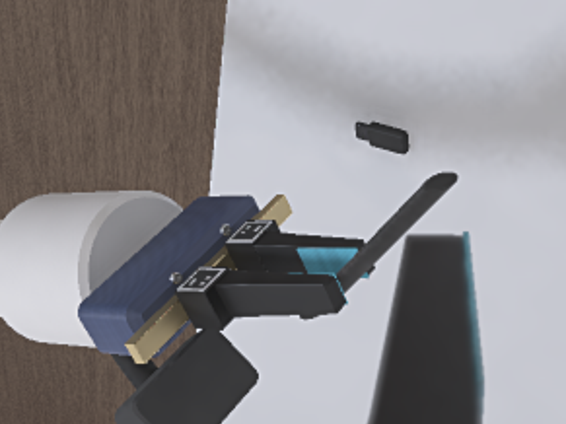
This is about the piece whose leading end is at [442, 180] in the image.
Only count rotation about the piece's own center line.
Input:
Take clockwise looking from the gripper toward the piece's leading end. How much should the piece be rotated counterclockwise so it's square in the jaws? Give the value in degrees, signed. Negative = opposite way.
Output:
-20
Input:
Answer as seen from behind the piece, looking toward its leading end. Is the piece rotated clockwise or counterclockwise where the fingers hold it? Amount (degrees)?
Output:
20° counterclockwise
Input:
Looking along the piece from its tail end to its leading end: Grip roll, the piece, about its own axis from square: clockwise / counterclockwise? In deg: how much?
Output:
20° counterclockwise
